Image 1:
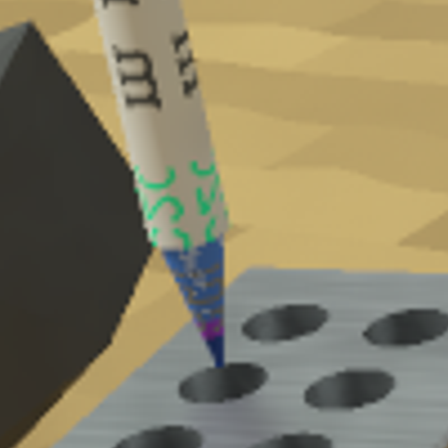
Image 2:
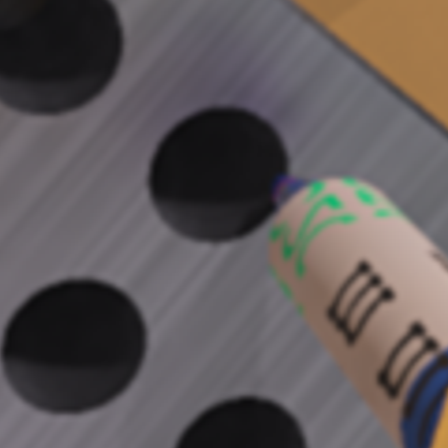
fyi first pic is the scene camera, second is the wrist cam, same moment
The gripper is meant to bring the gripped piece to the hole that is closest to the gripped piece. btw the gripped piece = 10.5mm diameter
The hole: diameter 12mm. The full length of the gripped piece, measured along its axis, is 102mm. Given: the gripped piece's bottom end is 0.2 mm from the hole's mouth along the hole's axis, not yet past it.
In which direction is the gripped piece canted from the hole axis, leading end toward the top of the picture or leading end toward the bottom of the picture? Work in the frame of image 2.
down

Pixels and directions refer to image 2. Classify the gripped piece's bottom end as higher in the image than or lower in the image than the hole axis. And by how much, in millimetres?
lower, 1.1 mm

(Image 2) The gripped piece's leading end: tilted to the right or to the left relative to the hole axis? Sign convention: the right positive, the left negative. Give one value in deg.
+2

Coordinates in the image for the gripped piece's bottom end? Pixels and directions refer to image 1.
(220, 365)

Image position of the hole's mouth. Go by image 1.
(223, 383)

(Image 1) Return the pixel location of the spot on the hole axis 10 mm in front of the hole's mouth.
(209, 313)

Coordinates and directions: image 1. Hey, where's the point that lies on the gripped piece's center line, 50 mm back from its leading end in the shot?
(140, 13)

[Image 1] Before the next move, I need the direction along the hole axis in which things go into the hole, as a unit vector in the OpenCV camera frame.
[0.14, 0.89, 0.43]

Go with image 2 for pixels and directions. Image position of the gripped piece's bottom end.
(281, 181)

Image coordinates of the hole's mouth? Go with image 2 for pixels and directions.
(219, 175)

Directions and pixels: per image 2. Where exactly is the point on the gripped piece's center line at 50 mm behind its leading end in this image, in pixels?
(442, 369)

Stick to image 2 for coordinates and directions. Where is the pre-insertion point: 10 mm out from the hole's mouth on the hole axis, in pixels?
(248, 208)

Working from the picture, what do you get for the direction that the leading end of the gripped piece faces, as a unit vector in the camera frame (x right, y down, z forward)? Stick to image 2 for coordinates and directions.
[-0.38, -0.18, 0.91]

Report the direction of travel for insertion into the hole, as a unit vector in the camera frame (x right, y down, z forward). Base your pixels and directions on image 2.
[-0.42, -0.20, 0.89]

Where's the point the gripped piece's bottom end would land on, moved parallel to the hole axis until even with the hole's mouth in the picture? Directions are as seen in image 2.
(280, 180)

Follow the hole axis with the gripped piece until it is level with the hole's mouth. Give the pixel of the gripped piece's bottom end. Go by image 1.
(220, 366)

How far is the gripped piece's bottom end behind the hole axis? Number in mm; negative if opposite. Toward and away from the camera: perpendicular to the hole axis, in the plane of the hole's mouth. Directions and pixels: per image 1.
+5.3

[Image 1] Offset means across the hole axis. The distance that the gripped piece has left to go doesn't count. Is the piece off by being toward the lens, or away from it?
Away from the lens, 5.3 mm.
